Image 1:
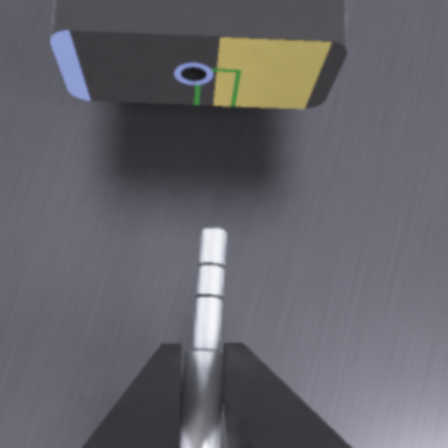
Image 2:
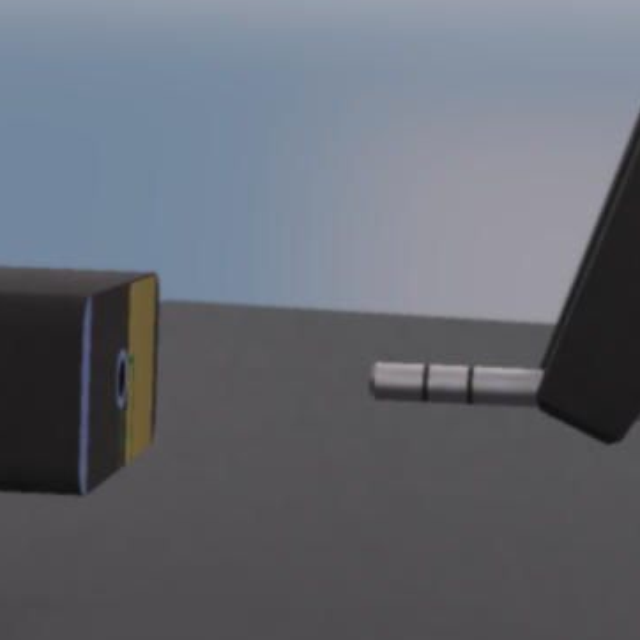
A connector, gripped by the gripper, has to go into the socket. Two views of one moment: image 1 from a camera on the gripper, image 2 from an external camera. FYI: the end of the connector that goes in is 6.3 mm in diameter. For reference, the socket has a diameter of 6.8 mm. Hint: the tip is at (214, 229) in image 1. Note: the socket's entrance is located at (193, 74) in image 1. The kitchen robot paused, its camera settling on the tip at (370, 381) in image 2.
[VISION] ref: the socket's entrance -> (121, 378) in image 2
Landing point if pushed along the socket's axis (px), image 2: (128, 370)
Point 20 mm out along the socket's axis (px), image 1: (191, 146)
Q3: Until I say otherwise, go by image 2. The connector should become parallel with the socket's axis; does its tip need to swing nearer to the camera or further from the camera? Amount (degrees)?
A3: Nearer, 3°
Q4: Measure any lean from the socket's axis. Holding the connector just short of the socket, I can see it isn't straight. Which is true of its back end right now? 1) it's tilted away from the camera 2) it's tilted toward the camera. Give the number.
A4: 2
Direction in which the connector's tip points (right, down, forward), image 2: [-0.99, -0.04, 0.12]
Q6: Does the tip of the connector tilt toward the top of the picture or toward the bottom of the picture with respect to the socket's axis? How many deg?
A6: 0°
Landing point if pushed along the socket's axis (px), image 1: (218, 73)
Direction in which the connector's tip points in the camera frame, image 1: [0.08, -0.98, 0.21]
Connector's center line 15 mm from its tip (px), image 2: (459, 385)
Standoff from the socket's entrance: 41.5 mm
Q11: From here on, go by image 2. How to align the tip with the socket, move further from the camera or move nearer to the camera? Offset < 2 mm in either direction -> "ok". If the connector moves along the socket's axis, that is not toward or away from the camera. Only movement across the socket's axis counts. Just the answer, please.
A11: Nearer
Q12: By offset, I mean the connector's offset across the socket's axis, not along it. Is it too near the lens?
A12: No
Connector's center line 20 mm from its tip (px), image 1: (208, 310)
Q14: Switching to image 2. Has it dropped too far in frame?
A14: No
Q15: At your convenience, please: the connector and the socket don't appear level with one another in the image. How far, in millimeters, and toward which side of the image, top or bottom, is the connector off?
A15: Toward the top, 1.4 mm
